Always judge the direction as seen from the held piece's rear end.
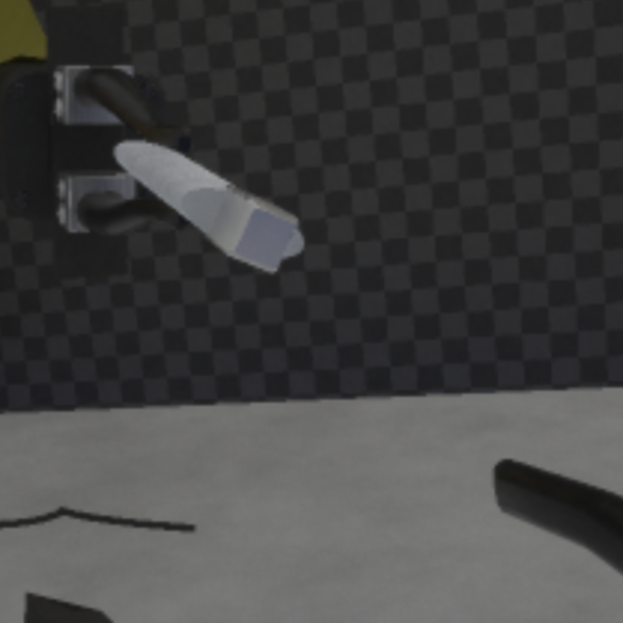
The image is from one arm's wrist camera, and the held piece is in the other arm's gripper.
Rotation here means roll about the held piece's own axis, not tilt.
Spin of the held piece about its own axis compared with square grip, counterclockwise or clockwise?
counterclockwise
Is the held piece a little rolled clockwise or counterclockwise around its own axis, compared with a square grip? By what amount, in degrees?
24° counterclockwise
